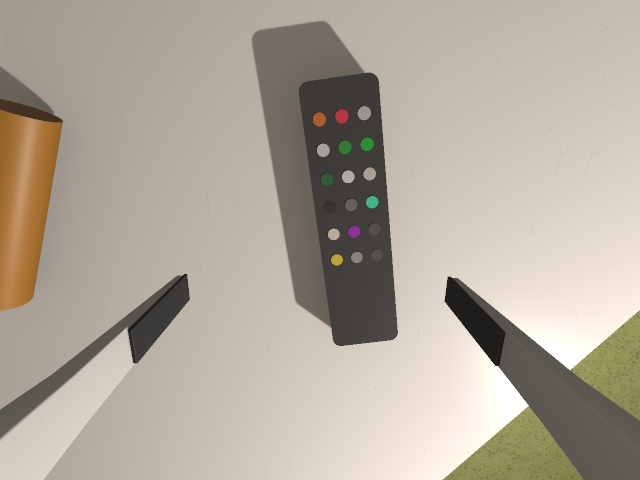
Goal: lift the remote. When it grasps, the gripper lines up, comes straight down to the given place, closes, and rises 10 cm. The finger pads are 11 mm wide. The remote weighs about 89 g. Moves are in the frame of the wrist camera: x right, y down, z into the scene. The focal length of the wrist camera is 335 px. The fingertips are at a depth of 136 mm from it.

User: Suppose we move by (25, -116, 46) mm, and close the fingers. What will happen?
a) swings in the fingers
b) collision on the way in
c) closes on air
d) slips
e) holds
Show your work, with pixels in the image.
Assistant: Open fingertips: (268, 60) and (459, 62)
Their height above the table: 5 mm
Way in: clear.
Between the pads: nothing. They close 2 mm to the side of it.
Answer: c

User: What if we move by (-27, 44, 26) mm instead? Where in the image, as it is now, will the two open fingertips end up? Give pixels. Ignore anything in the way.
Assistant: (153, 369) and (369, 371)

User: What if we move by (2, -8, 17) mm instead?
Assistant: (208, 264) and (437, 266)
